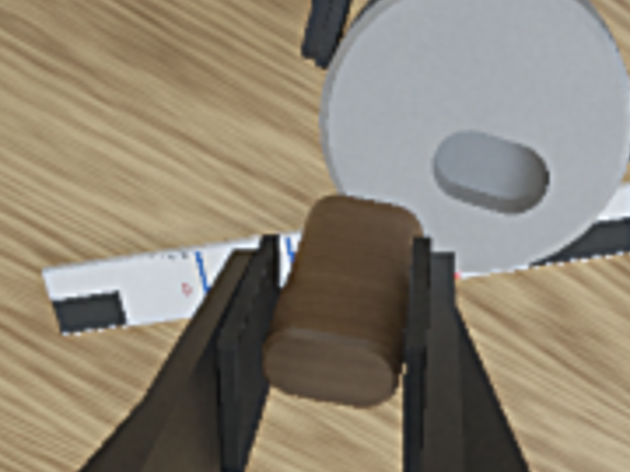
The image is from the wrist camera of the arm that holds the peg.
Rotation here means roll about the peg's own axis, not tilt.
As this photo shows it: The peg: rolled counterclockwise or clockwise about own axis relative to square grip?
clockwise

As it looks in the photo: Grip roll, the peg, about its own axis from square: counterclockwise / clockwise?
clockwise

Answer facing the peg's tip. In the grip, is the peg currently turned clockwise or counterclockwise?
counterclockwise
